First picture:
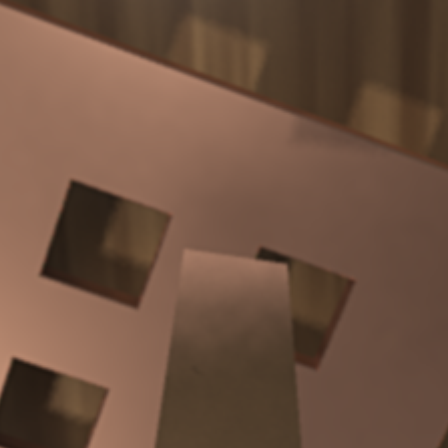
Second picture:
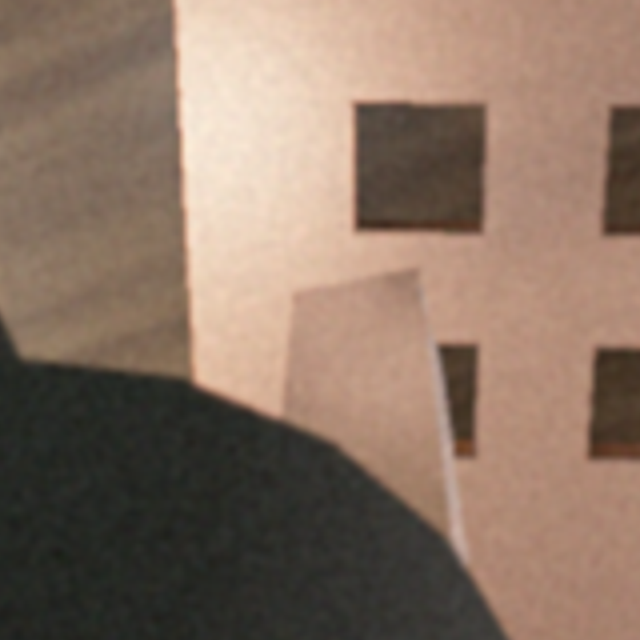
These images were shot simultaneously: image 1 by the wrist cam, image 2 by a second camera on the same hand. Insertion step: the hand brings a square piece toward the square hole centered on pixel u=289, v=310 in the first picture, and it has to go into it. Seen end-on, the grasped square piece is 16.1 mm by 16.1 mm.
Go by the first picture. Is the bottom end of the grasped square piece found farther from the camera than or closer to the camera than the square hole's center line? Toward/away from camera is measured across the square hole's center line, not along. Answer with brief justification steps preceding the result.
The first picture: tip at (227, 302), square hole at (289, 310)
The second picture: tip at (368, 334), square hole at (418, 169)
Let g be the gap along the axis, d the offset away from the first picture's camera, and s the offset to the right in the first picture
s ≈ -10.1 mm
In the first picture it looks -3.3 mm out along the axis: 0.33 g + 0.94 d + 0.06 s = -3.3
In the second picture it looks 21.3 mm out along the axis: 0.25 g - 0.53 d - 0.81 s = 21.3
Solving: g = 26.6 mm, d = -12.2 mm
Answer: closer

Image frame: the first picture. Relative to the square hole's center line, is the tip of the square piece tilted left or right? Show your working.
Tip at (227, 302)
30 mm back along its center line: (224, 383)
If it were straight, that would be at (233, 373)
The difference has a component of 10.9 px left
At about 7.38 px/mm, that's 10.9 / 7.38 = 1.5 mm
Its tail end leans asin(1.5 / 30) = 3° that way, so its tip points right
Answer: right

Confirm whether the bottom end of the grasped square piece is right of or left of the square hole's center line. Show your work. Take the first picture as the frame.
Tip at (227, 302), square hole at (289, 310)
Gap along the axis ≈ 26.8 mm
Pushed straight in, it lands at (224, 254)
Its miss has a component of 56.2 px left
Scale that way ≈ 5.58 px/mm
Offset = 56.2 / 5.58 = 10.1 mm
Answer: left

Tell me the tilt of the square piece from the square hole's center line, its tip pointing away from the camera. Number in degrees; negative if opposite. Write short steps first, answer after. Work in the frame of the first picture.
Tip at (227, 302)
30 mm back along its center line: (224, 383)
If it were straight, that would be at (233, 373)
The difference has a component of 9.0 px farther from the camera
At about 6.86 px/mm, that's 9.0 / 6.86 = 1.3 mm
Its tail end leans asin(1.3 / 30) = 2° that way, so its tip points closer to the camera
Answer: -2

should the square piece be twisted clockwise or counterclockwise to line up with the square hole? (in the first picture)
clockwise

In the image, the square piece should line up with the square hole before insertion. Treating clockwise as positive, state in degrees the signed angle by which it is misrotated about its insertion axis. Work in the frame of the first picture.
-12°
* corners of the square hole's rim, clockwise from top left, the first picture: (260, 247), (355, 281), (317, 370), (224, 338)
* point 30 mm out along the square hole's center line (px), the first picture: (303, 371)
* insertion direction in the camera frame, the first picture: [-0.01, -0.39, 0.92]
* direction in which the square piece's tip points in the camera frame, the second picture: [-0.03, -0.43, 0.90]
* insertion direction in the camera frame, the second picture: [0.03, -0.41, 0.91]
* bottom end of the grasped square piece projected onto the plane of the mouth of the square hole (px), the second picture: (378, 269)

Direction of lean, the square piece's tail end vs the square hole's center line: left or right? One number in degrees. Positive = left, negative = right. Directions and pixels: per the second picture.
-4

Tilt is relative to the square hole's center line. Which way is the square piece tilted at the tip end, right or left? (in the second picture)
Left
